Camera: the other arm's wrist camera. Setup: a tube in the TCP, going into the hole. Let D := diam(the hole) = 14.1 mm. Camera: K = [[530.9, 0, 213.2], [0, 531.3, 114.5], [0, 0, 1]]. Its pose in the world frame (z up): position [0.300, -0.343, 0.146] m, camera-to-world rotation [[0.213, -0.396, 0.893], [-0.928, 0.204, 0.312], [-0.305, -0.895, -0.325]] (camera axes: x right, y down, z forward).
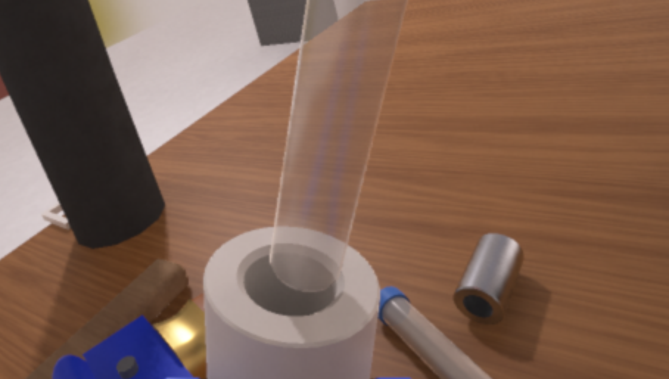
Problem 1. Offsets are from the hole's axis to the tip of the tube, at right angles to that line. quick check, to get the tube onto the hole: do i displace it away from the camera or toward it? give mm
away from the camera, 1 mm
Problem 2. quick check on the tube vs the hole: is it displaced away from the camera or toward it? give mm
toward the camera, 1 mm
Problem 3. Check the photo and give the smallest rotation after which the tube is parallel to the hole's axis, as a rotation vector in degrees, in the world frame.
[-6, 6, 2]
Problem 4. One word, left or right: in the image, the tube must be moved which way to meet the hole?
left
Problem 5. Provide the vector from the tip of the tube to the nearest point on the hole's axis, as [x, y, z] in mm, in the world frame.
[0.9, 2.0, 0.6]
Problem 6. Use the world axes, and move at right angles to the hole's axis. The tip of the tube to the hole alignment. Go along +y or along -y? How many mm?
2 mm +y
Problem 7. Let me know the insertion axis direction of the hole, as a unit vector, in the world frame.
[0.00, 0.29, -0.96]
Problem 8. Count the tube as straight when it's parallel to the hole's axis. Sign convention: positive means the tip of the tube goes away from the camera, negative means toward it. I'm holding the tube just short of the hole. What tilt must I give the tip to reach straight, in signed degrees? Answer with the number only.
-7
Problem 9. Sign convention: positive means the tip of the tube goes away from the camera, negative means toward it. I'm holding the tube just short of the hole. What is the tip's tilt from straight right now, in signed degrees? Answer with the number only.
7
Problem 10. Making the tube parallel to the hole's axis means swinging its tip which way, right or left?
right
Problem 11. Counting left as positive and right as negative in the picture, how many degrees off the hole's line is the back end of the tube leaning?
-5°
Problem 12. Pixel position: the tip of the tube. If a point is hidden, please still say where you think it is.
[304, 266]
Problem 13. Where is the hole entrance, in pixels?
[289, 276]
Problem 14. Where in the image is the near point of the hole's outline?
[287, 310]
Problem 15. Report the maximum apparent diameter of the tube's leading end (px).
65
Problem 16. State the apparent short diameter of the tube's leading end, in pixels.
46
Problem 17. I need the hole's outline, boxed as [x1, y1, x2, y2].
[243, 247, 337, 310]
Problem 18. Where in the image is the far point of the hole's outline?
[291, 247]
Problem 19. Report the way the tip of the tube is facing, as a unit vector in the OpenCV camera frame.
[-0.05, 0.85, 0.52]
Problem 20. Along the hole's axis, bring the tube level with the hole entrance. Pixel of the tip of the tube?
[303, 282]
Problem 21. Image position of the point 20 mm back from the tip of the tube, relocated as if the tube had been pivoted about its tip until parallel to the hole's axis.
[310, 145]
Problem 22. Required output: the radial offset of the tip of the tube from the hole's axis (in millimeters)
2
